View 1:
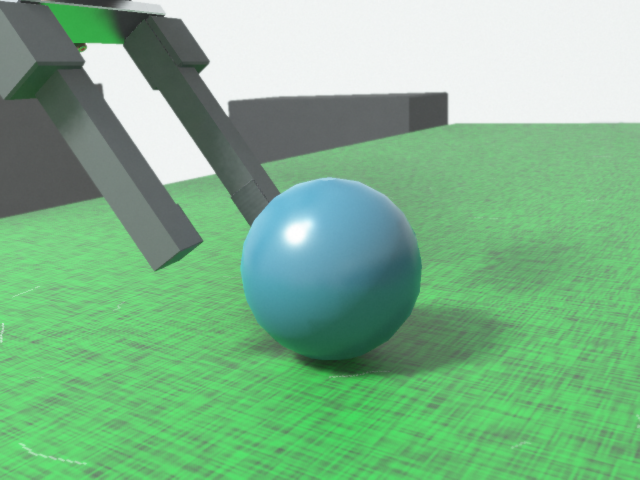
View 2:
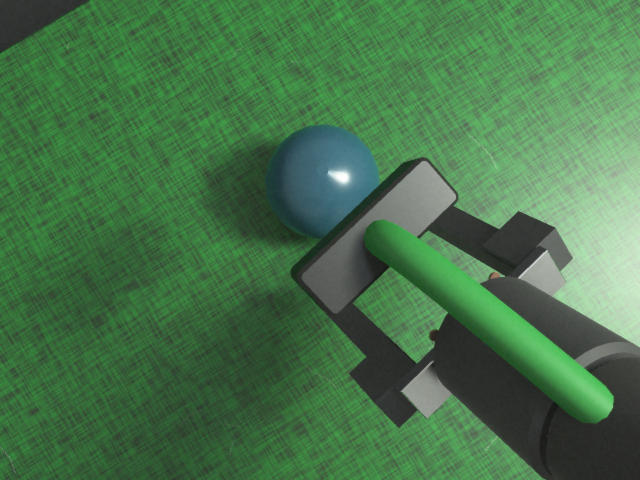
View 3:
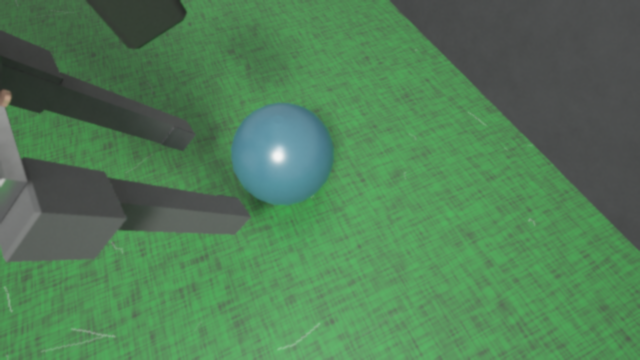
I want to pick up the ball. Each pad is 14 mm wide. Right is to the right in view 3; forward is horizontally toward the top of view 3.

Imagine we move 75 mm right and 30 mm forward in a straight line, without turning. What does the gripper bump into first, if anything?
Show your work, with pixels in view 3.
Path of the gripper's tip: (209, 173) to (333, 134)
Height above the table: 42 mm to 42 mm
After 28 mm, a finger hits the ball at (284, 184).
Answer: The ball
